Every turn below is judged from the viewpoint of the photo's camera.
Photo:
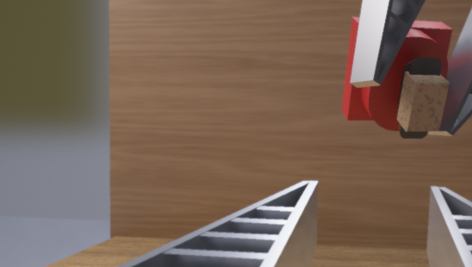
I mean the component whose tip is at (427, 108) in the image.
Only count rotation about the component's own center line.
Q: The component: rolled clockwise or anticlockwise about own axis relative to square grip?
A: Anticlockwise
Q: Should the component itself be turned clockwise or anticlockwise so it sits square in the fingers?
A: Clockwise
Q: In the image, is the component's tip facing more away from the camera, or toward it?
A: Toward
